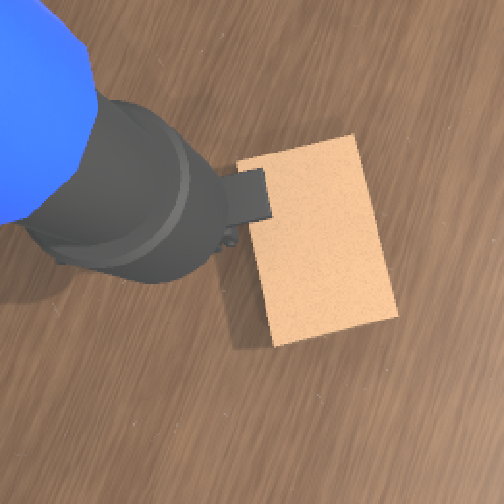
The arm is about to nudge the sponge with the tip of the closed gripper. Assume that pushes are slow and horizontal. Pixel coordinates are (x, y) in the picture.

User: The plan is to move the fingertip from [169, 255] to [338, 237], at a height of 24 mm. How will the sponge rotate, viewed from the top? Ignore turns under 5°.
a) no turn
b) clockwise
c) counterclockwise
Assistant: a
